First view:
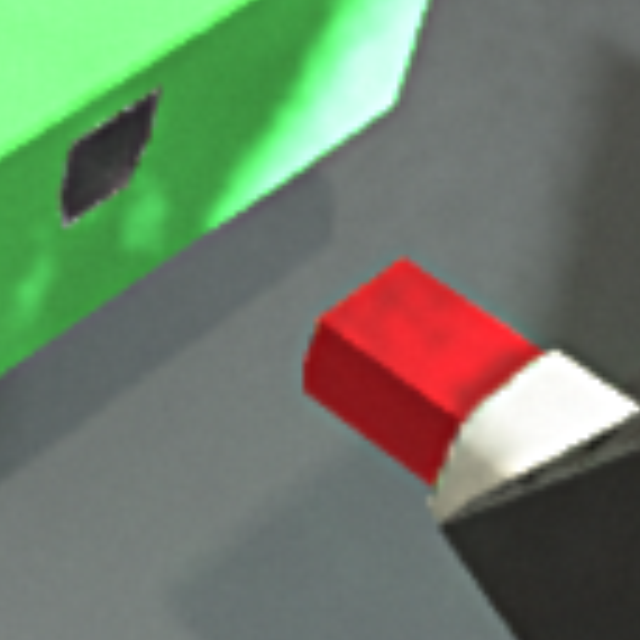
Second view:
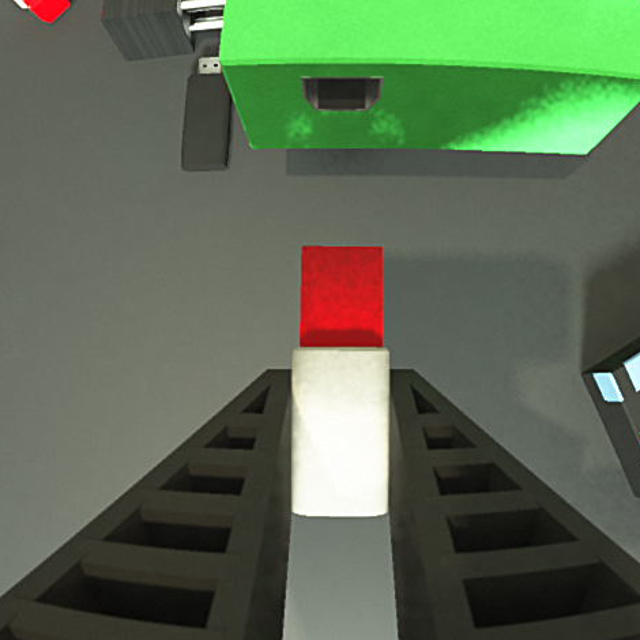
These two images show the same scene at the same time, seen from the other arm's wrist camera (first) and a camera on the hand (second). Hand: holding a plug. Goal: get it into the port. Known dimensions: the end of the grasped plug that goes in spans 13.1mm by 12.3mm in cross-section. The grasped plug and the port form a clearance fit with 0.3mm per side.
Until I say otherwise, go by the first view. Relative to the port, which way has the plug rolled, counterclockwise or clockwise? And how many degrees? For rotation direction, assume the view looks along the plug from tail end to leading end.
0°
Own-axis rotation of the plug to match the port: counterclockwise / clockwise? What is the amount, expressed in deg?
0°
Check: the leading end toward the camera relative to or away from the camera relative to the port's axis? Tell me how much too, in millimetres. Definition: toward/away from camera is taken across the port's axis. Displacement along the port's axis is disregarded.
0 mm
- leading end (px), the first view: [345, 328]
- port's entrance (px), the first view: [105, 161]
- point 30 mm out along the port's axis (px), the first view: [340, 324]
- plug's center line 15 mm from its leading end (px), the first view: [476, 421]
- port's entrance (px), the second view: [341, 94]
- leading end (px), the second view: [341, 253]
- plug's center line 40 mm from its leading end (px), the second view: [339, 487]
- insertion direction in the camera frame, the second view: [0.00, -0.97, 0.23]
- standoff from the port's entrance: 31 mm
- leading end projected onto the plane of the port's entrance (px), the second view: [341, 94]
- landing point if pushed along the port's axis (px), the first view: [105, 161]
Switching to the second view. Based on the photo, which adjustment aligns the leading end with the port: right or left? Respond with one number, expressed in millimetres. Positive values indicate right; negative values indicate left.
0
